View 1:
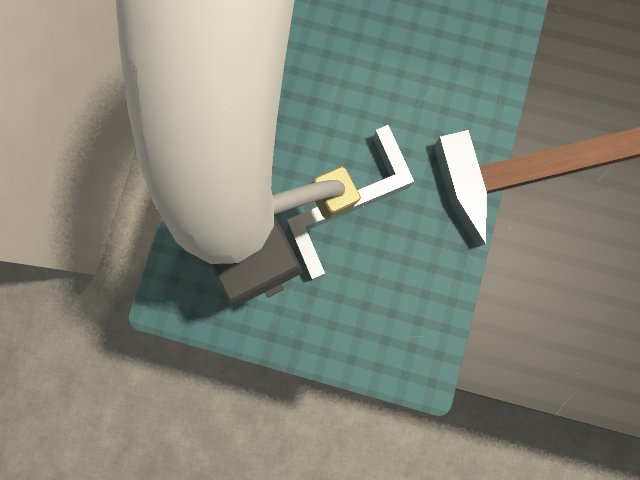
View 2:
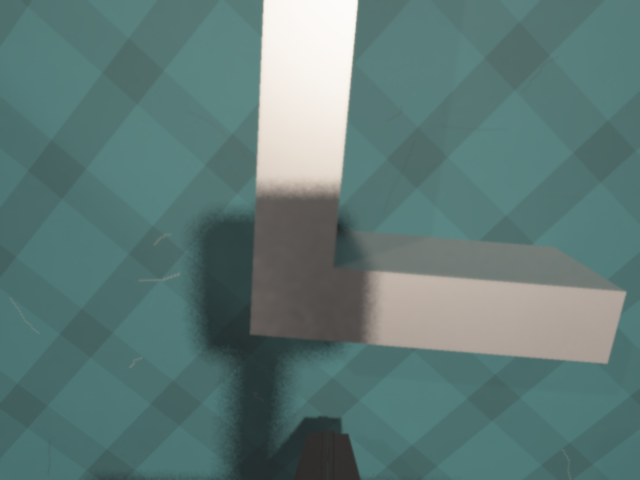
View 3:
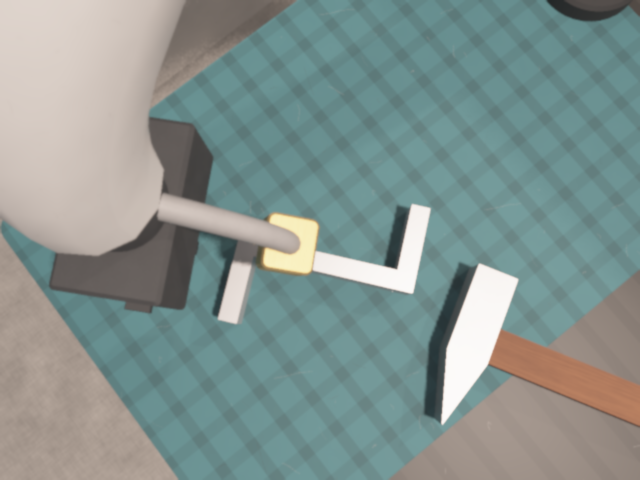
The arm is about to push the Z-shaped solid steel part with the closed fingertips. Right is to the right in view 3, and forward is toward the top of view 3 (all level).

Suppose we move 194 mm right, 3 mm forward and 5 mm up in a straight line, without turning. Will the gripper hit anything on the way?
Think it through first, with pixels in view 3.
Path of the gripper's tip: (190, 247) to (437, 243)
Height above the table: 11 mm to 16 mm
After 33 mm, a finger hits the Z-shaped solid steel part at (235, 253).
Answer: Yes
